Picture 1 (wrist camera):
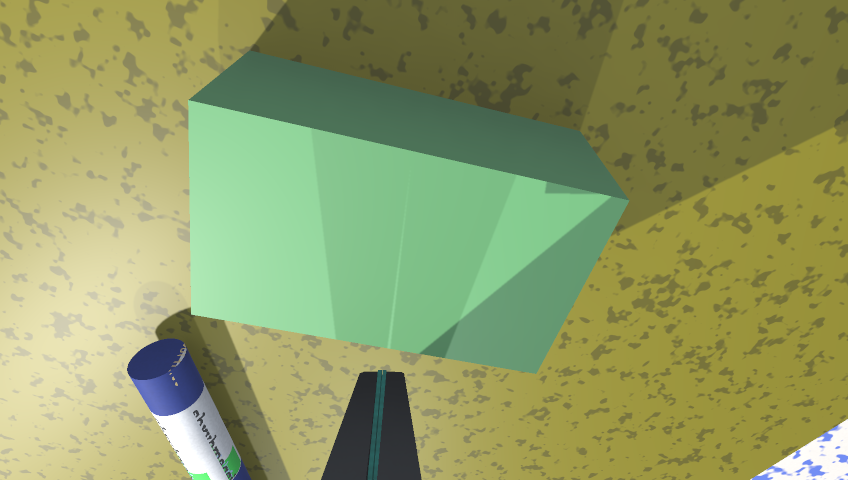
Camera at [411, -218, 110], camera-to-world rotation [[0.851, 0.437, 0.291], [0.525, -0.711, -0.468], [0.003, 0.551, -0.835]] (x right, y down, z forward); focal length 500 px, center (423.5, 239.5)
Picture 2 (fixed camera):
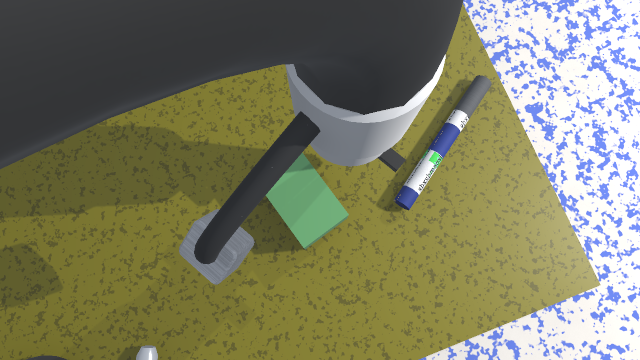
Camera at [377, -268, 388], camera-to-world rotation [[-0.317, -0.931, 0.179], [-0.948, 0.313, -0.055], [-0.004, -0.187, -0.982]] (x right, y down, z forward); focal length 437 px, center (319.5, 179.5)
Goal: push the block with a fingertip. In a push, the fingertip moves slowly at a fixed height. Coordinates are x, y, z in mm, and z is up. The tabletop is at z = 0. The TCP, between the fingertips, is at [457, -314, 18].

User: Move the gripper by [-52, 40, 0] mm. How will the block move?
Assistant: It slides, and turns clockwise by about 35° (seen from above).
